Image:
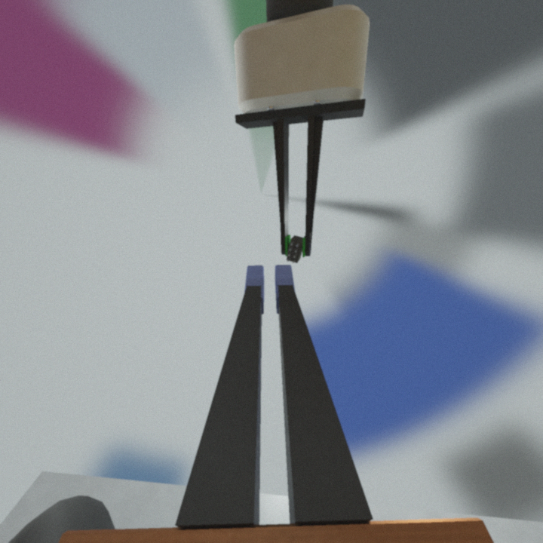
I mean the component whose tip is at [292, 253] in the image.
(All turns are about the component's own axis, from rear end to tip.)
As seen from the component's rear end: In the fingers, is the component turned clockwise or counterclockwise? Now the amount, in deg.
counterclockwise, 13 degrees

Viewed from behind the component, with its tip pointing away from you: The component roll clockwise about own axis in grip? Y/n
no

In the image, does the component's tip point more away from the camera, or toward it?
toward
